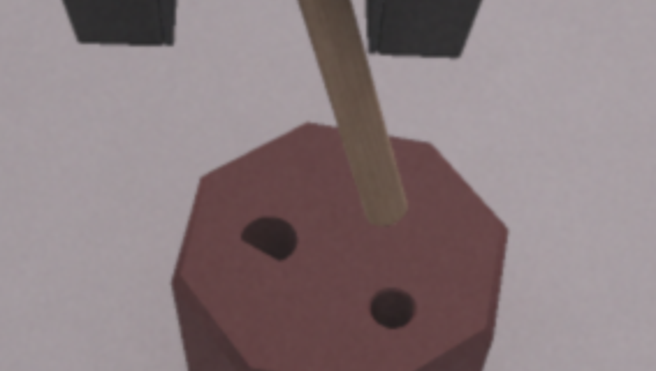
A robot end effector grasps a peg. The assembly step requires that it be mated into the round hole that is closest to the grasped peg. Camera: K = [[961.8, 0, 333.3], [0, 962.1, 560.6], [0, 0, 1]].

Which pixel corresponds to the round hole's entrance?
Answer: (392, 308)
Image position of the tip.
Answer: (388, 215)
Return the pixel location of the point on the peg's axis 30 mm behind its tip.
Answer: (327, 10)
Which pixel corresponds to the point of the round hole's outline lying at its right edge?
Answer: (414, 311)
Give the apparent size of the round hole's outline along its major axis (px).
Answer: 44 px
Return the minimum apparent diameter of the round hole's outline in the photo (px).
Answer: 37 px
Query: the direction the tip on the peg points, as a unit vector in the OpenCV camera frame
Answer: [0.28, 0.50, 0.82]
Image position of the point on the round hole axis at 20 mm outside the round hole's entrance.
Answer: (406, 224)
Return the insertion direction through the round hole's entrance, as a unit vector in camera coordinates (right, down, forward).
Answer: [-0.04, 0.34, 0.94]
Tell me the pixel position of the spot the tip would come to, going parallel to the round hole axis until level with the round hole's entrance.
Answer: (377, 297)
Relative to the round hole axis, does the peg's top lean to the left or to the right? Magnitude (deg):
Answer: Left, 20 degrees
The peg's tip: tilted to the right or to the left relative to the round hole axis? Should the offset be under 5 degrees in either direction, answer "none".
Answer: Right
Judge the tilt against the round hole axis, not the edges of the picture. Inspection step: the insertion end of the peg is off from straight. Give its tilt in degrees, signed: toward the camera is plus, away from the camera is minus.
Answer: 9°
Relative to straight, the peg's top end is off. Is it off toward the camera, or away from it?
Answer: away
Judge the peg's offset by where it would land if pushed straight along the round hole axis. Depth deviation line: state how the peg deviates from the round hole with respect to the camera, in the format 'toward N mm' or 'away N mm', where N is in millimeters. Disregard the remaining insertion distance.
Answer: away 2 mm
